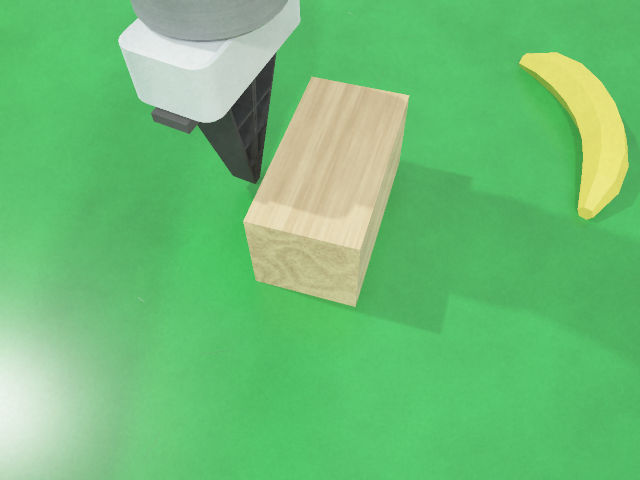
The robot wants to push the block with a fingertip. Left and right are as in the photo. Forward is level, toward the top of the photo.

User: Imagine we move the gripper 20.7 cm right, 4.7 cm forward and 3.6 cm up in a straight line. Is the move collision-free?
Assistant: No
